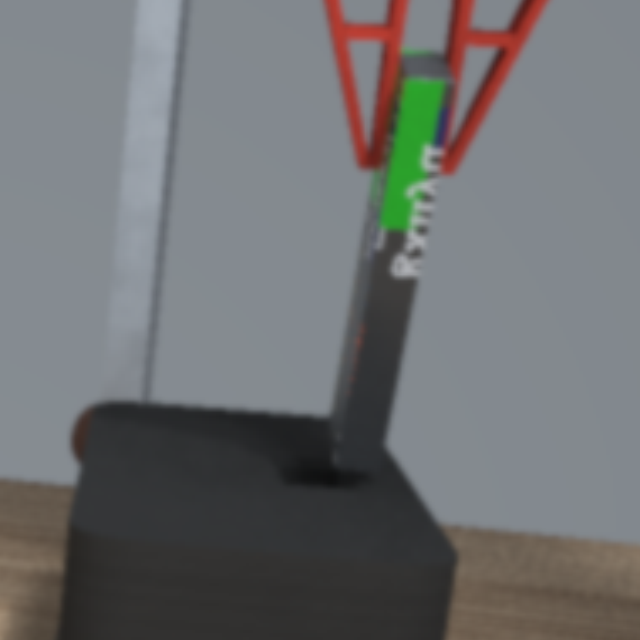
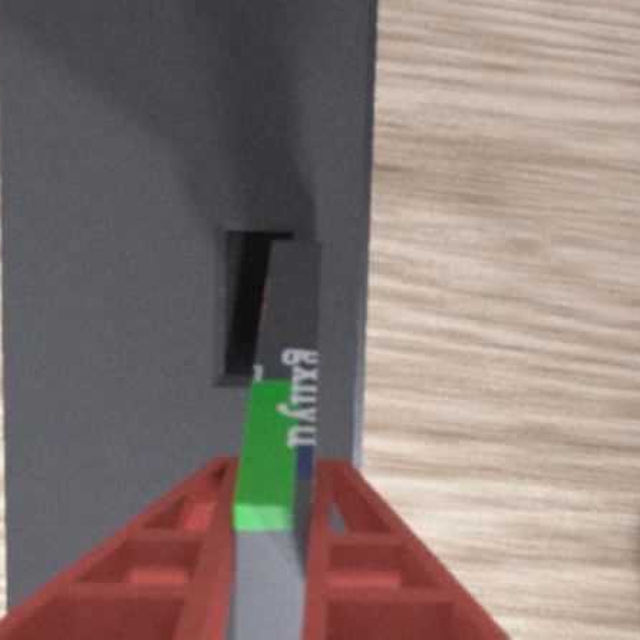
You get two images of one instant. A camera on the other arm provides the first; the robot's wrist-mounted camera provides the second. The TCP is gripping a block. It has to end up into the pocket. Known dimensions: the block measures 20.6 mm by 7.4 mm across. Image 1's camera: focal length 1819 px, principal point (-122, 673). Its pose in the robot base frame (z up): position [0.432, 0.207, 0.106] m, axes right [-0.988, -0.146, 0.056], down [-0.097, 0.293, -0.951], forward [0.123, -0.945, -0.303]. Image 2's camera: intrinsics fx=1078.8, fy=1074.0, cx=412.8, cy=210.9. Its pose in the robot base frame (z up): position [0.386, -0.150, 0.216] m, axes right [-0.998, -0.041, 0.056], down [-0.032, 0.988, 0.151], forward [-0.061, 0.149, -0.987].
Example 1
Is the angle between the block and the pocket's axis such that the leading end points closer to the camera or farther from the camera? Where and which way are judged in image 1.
farther
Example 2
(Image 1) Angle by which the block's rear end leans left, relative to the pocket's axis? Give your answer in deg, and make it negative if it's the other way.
-2
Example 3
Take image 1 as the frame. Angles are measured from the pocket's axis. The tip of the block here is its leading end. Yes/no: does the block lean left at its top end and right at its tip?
no
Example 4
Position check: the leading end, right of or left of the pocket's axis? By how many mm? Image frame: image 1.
6.0 mm right
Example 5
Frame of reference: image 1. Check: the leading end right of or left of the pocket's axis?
right
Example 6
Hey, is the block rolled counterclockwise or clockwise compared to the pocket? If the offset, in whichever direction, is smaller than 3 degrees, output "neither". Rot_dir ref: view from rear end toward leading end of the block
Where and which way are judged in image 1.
neither
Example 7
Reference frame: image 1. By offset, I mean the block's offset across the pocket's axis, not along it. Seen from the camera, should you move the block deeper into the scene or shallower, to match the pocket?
Shallower
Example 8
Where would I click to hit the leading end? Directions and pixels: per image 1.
(353, 448)
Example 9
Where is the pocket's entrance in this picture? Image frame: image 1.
(314, 471)
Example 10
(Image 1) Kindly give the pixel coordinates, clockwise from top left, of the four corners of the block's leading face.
(328, 422), (371, 427), (379, 474), (334, 470)
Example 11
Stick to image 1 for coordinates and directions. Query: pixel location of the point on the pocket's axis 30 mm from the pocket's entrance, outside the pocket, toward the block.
(337, 294)
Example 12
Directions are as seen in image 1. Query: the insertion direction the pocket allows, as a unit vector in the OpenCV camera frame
[-0.06, 0.95, 0.30]
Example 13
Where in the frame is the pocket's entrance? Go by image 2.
(257, 306)
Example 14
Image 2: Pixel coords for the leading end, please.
(295, 301)
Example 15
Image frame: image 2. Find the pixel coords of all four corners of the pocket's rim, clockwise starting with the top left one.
(224, 231), (292, 233), (289, 379), (222, 378)
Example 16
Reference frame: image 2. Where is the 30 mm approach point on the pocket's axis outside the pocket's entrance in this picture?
(237, 361)
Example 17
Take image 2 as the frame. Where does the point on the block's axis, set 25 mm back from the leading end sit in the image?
(288, 386)
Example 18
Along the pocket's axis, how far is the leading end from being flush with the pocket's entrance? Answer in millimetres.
4.3 mm
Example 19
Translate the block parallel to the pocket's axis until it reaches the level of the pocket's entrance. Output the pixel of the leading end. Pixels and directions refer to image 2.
(297, 295)
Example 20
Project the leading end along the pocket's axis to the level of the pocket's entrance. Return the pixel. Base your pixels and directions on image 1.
(350, 472)
